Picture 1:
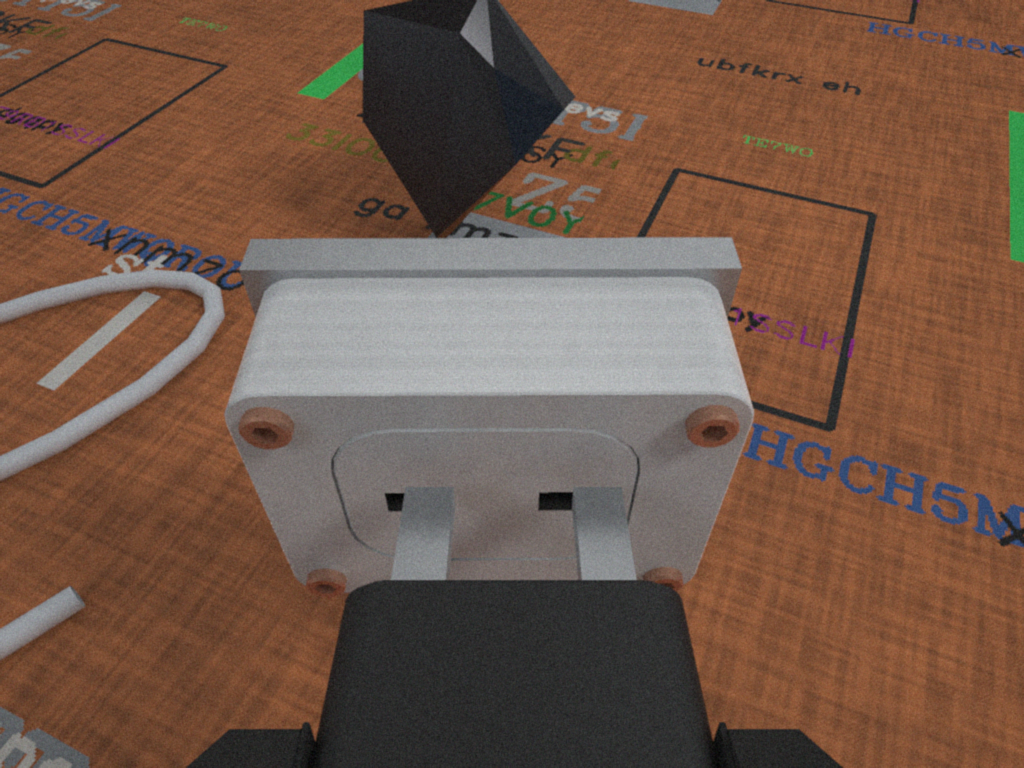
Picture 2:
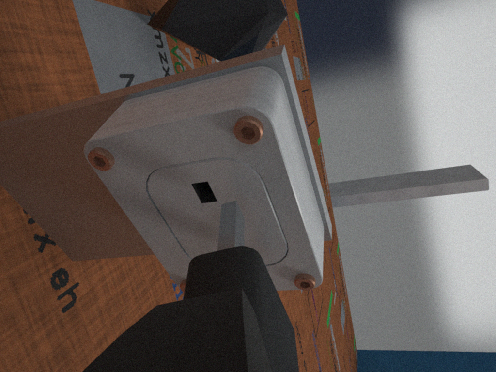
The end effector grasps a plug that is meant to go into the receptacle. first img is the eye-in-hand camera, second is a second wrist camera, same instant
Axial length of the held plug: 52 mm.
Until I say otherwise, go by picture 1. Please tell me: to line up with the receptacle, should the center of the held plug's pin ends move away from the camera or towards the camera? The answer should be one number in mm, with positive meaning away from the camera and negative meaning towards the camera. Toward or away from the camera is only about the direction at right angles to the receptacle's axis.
7.9
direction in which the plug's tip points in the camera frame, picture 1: [0.00, -0.60, 0.80]
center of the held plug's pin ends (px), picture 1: [513, 495]

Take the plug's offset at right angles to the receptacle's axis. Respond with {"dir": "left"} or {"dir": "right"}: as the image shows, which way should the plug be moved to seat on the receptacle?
{"dir": "left"}

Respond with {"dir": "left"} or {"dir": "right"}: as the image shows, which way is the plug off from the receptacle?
{"dir": "right"}
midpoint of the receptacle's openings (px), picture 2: [219, 221]
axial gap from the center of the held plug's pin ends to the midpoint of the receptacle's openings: 4.1 mm

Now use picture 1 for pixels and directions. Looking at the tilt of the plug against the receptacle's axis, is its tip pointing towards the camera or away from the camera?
away
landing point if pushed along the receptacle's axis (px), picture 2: [249, 227]

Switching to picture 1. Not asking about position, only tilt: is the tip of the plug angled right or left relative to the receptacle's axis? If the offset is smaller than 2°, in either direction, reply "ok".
ok
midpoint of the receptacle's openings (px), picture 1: [487, 501]
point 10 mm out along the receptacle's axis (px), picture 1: [485, 564]
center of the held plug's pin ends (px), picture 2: [246, 238]
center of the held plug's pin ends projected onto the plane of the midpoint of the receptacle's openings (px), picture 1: [513, 470]

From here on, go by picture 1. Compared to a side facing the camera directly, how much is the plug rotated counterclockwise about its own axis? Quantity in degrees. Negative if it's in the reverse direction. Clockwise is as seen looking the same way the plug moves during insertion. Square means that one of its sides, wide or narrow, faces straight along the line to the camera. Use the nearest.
-0.2

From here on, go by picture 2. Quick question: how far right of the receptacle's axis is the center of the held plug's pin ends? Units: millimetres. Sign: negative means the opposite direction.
8.7
